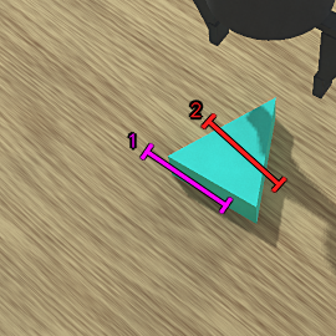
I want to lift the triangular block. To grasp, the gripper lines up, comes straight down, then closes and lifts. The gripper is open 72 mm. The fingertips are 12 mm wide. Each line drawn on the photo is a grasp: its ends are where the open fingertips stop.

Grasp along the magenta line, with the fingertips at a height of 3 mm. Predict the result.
A finger hits the triangular block on the way in.
